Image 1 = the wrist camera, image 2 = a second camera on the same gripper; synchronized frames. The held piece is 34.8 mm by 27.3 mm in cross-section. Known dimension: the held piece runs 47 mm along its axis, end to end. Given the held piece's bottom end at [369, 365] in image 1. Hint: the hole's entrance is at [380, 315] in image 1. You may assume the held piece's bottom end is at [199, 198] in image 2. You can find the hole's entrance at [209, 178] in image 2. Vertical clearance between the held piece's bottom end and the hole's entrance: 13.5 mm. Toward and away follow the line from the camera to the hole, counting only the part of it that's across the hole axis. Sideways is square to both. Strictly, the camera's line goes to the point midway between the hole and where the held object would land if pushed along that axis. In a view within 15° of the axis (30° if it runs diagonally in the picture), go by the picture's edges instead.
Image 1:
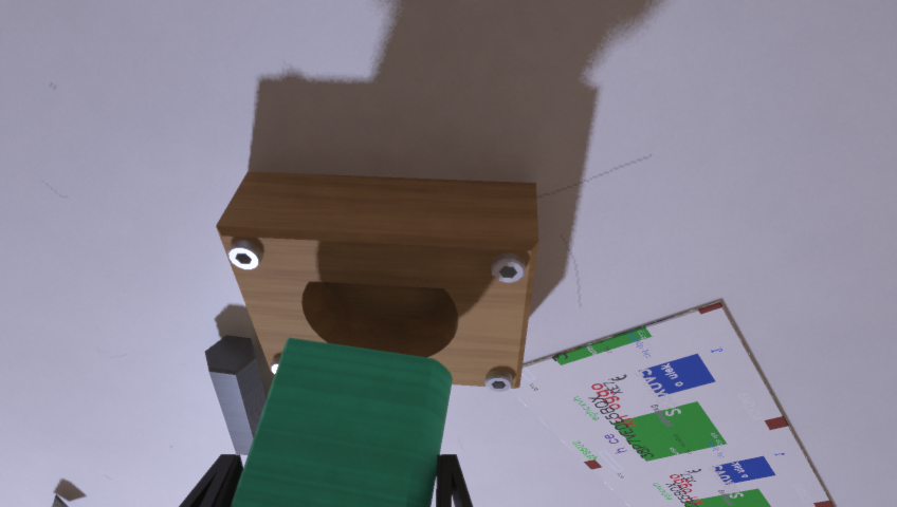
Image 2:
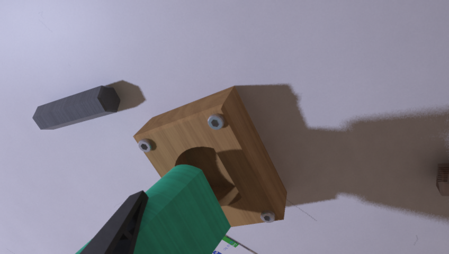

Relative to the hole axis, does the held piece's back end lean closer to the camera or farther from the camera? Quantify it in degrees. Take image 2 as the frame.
9° farther

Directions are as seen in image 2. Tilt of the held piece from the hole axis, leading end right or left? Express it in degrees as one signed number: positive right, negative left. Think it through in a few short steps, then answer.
Leading end at [199, 198]
20 mm back along its center line: [168, 233]
If it were straight, that would be at [181, 237]
The difference has a component of 13.6 px left
At about 2.7 px/mm, that's 13.6 / 2.7 = 5.0 mm
Its back end leans asin(5.0 / 20) = 14° that way, so its leading end points right
Answer: 14
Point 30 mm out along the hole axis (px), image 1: [352, 439]
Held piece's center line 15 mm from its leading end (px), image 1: [350, 439]
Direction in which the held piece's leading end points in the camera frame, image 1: [0.17, -0.85, 0.50]
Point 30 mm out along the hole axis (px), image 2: [185, 229]
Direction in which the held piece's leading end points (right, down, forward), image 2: [0.53, -0.47, 0.70]
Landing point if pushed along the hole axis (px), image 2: [209, 178]
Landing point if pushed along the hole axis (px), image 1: [380, 315]

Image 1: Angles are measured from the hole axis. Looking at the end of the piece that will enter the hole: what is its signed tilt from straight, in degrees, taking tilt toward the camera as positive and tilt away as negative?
17°

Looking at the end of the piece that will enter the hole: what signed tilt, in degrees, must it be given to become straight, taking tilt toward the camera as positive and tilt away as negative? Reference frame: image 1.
-17°
